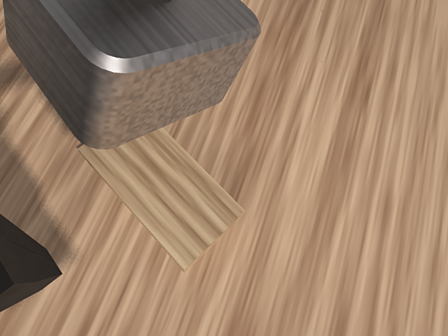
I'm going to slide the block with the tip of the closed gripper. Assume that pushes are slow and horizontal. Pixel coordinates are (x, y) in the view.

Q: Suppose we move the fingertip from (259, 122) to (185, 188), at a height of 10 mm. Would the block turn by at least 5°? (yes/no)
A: yes
